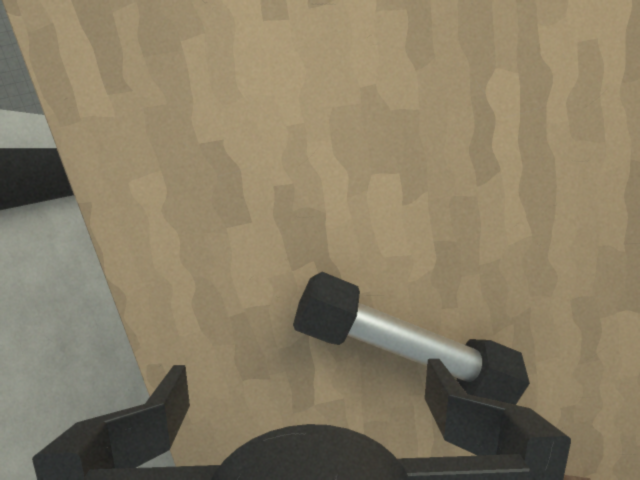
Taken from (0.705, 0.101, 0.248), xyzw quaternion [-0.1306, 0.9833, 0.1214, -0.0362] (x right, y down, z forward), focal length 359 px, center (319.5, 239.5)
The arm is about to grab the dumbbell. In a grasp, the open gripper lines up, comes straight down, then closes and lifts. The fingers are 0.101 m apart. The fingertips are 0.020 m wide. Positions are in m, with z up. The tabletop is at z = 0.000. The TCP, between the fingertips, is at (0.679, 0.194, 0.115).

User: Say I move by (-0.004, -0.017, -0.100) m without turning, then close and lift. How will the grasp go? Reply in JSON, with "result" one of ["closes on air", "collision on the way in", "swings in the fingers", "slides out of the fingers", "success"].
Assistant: {"result": "slides out of the fingers"}

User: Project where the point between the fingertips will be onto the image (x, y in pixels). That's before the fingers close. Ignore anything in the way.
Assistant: (318, 270)

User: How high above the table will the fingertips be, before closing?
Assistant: 0.016 m
